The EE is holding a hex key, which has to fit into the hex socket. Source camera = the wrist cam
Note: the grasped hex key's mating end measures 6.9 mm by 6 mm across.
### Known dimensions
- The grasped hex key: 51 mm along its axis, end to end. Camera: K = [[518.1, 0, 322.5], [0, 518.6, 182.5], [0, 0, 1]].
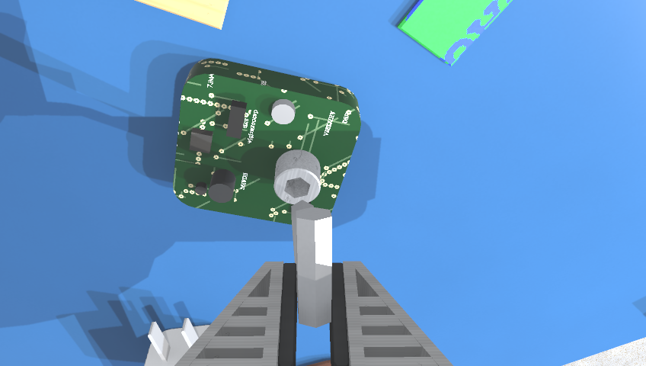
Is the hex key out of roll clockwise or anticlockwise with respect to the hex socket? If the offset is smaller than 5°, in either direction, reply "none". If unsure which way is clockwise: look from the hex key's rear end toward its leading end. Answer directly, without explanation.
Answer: Anticlockwise

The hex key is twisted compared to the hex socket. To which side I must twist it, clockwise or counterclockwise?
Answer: Clockwise

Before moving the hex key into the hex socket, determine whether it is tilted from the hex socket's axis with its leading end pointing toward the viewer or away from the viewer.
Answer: Away

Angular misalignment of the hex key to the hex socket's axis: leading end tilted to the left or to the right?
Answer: Left

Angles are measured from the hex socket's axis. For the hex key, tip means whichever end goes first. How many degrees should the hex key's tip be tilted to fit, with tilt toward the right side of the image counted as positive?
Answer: 3°

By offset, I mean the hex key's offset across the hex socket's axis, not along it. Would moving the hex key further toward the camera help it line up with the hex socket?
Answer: Yes

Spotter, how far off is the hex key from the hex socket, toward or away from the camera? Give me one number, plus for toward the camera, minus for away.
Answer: -2.2 mm

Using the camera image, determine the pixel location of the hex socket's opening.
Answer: (297,187)

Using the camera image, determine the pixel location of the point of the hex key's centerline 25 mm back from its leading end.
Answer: (307,249)

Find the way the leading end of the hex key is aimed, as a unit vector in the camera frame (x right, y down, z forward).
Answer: [-0.08, -0.29, 0.95]

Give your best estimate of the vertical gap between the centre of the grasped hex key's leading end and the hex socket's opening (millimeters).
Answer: 7.3

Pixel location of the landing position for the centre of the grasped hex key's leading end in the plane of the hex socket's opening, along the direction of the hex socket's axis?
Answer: (302,194)

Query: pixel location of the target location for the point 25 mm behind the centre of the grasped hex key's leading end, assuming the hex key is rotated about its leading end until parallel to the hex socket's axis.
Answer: (300,282)

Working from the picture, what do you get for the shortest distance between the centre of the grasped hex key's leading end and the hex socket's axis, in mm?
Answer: 2.8
